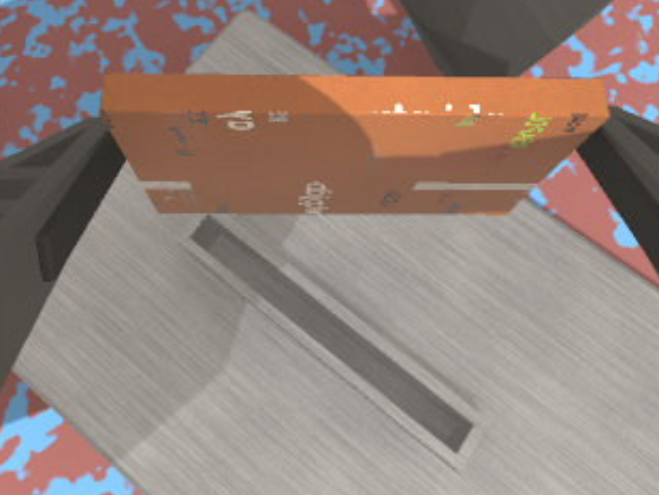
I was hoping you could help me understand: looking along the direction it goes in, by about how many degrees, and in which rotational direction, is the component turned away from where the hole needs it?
38° counterclockwise

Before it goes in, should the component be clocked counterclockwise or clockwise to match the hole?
clockwise

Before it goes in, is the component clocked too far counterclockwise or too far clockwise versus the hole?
counterclockwise

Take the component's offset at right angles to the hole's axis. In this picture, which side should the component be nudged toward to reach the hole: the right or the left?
It should be nudged toward the left.

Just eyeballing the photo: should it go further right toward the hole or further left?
It should go further left.

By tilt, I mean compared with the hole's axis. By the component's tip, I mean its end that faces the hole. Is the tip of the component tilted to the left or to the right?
The tip is tilted to the left.

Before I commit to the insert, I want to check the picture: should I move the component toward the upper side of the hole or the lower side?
Move it toward the lower side in the picture.
